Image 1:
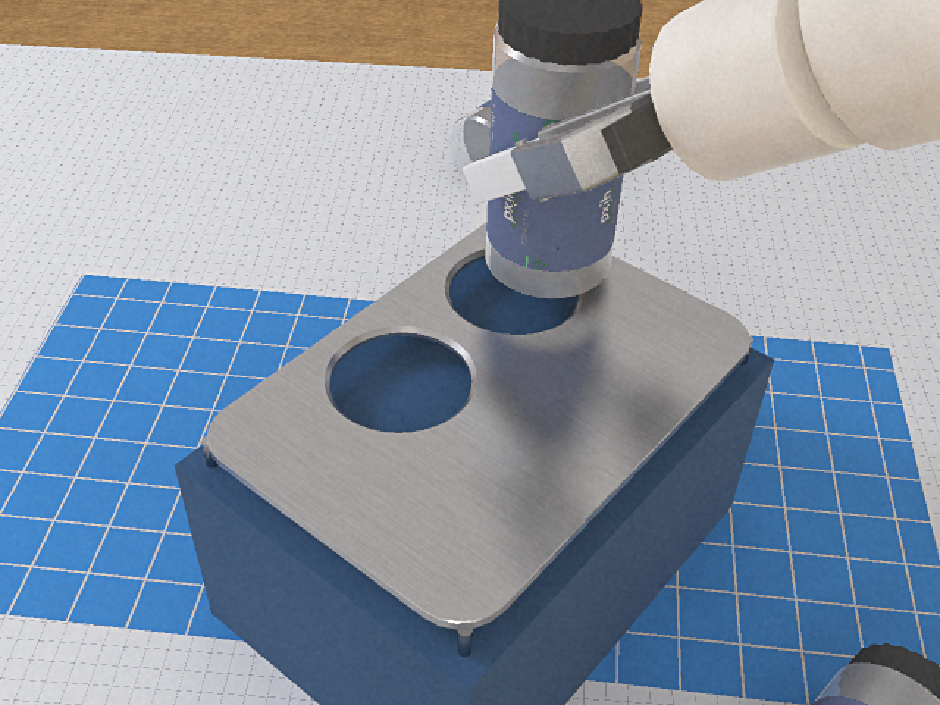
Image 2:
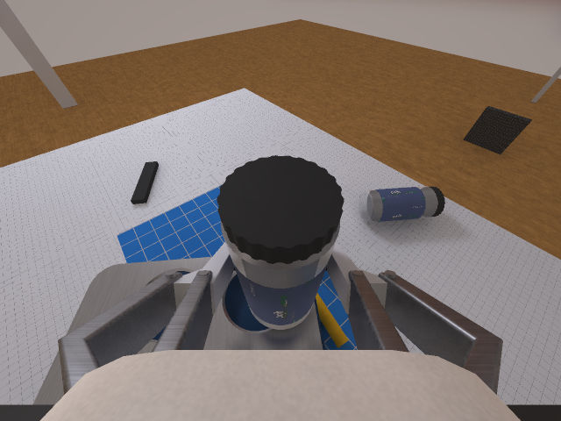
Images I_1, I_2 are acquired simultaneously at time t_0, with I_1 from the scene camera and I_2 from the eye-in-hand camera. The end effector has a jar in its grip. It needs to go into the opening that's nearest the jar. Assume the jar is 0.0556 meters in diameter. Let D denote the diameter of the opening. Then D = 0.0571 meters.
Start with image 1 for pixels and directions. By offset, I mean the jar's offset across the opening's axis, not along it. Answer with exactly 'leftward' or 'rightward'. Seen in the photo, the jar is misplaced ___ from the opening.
rightward
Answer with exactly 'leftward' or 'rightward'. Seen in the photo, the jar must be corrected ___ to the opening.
leftward
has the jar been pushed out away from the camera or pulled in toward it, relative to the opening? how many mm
pushed out away from the camera, 14 mm
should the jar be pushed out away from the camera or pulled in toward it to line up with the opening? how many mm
pulled in toward the camera, 14 mm
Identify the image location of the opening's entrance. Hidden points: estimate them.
(514, 288)
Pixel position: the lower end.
(547, 260)
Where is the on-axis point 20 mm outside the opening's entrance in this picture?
(516, 252)
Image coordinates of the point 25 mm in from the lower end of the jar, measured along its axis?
(551, 215)
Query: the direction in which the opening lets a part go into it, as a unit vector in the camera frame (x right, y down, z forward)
[-0.03, 0.72, 0.69]
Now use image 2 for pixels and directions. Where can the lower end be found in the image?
(280, 293)
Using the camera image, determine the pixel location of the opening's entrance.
(257, 294)
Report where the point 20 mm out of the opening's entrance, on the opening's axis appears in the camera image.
(255, 285)
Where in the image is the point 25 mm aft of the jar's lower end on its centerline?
(280, 282)
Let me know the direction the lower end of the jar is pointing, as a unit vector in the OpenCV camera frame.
[0.00, 0.64, 0.77]
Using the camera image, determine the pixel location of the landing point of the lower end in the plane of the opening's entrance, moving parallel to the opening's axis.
(280, 295)
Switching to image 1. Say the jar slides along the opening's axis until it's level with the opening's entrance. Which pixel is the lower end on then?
(547, 269)
